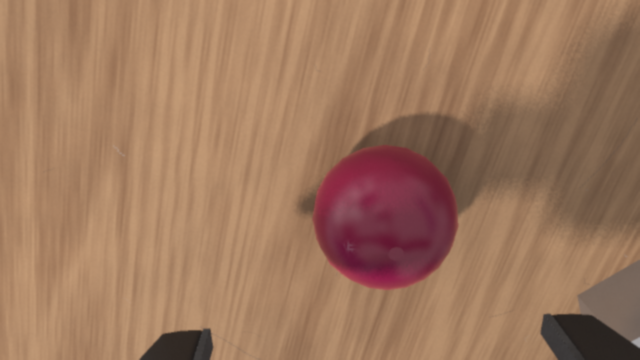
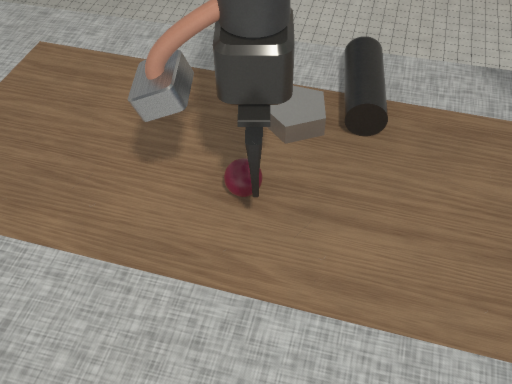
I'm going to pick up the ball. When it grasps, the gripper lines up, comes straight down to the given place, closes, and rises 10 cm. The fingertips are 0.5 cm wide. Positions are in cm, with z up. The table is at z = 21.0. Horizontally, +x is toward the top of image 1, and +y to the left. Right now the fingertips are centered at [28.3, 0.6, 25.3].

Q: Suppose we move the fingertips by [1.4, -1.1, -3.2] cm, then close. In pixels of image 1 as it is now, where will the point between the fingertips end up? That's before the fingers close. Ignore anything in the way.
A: [406, 200]

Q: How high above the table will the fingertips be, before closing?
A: 1.1 cm

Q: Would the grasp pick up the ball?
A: Yes
